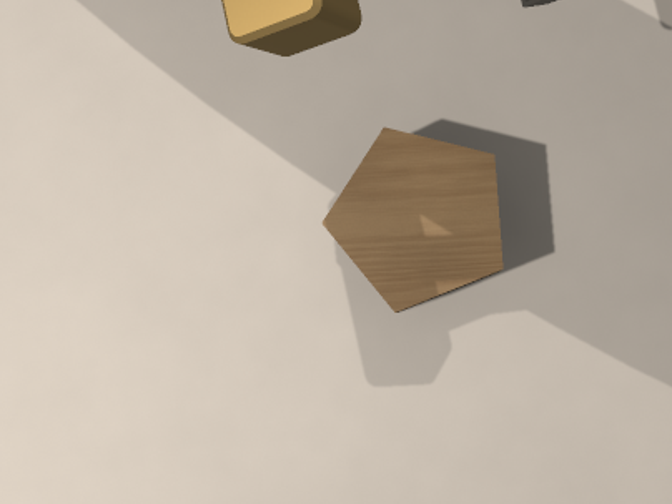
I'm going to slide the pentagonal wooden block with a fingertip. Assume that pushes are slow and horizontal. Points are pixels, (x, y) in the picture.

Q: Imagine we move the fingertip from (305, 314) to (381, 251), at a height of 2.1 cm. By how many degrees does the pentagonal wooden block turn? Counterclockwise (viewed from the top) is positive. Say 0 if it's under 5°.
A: 0

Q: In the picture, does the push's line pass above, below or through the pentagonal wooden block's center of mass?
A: Through it

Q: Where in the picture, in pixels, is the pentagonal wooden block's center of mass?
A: (421, 220)

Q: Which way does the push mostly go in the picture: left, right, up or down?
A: right
